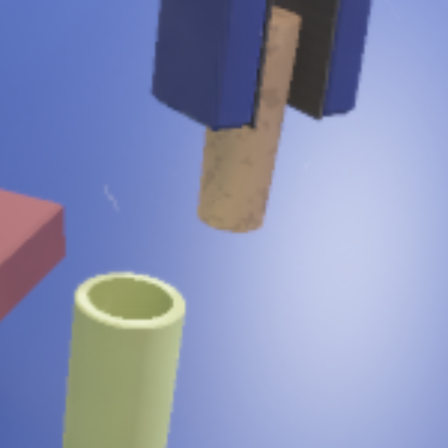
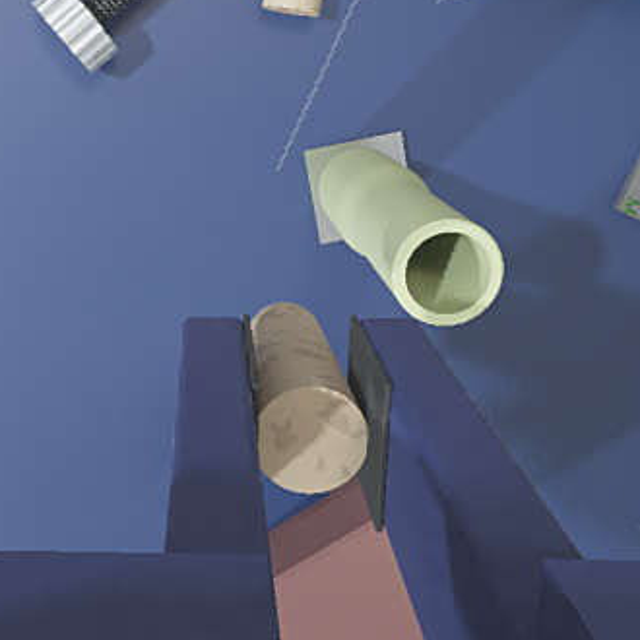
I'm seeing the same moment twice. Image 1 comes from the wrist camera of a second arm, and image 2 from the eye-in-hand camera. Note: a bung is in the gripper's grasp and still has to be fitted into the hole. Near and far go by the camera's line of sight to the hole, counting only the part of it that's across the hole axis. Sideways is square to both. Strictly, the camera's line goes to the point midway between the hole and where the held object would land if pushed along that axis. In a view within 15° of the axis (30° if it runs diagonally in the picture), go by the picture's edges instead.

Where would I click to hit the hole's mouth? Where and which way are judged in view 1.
[130, 298]

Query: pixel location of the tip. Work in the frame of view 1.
[230, 217]

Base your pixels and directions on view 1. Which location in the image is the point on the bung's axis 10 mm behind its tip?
[238, 161]

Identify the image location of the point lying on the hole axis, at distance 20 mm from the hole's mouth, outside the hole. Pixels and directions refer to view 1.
[143, 174]

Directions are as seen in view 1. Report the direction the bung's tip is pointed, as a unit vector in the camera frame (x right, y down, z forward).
[-0.09, 0.84, 0.53]

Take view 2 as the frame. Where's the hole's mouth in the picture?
[448, 273]

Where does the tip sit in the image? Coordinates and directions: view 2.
[284, 338]

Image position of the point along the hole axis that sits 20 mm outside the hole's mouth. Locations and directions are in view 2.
[489, 313]

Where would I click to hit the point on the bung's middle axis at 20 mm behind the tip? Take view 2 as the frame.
[297, 389]

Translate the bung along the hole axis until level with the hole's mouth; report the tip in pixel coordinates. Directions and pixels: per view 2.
[281, 327]

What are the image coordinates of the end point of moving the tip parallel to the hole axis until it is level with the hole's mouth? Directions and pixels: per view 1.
[226, 245]

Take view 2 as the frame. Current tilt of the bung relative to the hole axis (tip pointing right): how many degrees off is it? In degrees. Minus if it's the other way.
0

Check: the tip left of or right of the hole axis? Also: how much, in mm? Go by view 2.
25.7 mm left

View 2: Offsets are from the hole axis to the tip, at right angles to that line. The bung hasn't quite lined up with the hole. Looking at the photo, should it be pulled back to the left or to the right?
It should be pulled back to the right.

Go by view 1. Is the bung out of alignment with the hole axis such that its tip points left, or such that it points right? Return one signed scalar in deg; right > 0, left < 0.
0
